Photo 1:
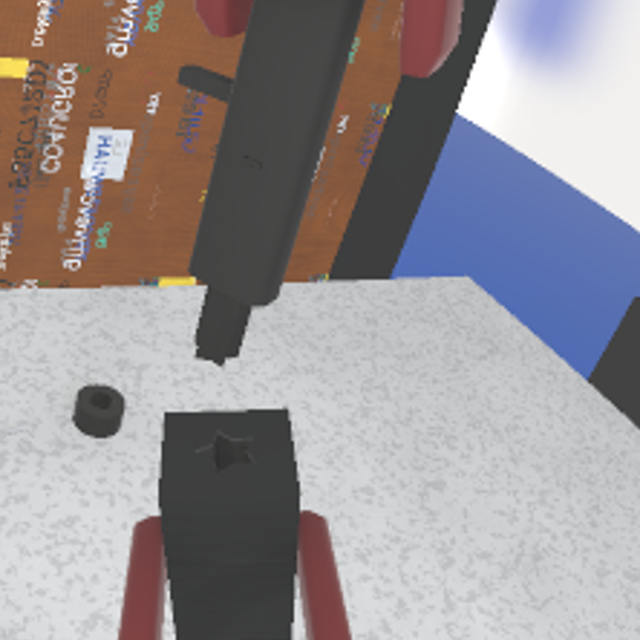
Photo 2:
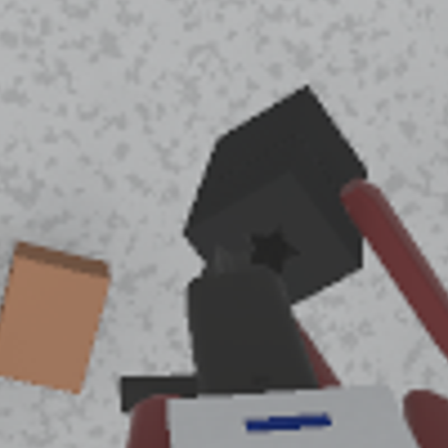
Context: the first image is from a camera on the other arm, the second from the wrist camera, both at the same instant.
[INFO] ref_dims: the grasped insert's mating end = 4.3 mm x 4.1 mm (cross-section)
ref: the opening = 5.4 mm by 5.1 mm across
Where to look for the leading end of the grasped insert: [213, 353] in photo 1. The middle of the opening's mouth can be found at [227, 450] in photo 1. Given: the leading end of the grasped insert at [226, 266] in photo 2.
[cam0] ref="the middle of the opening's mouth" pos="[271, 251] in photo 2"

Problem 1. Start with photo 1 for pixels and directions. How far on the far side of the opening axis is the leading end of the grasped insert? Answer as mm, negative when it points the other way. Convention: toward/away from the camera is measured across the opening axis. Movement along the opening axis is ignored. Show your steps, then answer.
Photo 1: tip at [213, 353], opening at [227, 450]
Photo 2: tip at [226, 266], opening at [271, 251]
Let g be the gap along the axis, d the offset away from photo 1's camera, and s the offset to the right in photo 1
s ≈ -1.0 mm
In photo 1 it looks 8.8 mm out along the axis: 0.75 g + 0.66 d + 0.01 s = 8.8
In photo 2 it looks 2.0 mm out along the axis: 0.48 g - 0.62 d - 0.62 s = 2.0
Solving: g = 8.2 mm, d = 4.1 mm
Final answer: 4.1
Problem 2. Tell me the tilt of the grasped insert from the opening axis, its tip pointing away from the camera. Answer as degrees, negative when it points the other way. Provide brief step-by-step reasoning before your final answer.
If it were straight, the grasped insert would be seen about 56° from end-on
It's seen about 56° from end-on
Its tail end leans 56 - 56 = 0°
Final answer: 0
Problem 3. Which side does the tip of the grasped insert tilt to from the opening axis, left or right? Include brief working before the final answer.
Tip at [213, 353]
30 mm back along its center line: [302, 24]
If it were straight, that would be at [200, 12]
The difference has a component of 101.3 px right
At about 13.4 px/mm, that's 101.3 / 13.4 = 7.6 mm
Its tail end leans asin(7.6 / 30) = 15° that way, so its tip points left
Final answer: left
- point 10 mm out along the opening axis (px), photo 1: [224, 361]
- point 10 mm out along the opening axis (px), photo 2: [260, 306]
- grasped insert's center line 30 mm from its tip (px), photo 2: [269, 438]
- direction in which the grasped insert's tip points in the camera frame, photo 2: [-0.16, -0.10, 0.98]
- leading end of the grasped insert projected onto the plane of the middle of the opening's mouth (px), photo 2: [238, 224]
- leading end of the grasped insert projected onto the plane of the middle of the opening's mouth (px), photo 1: [216, 423]
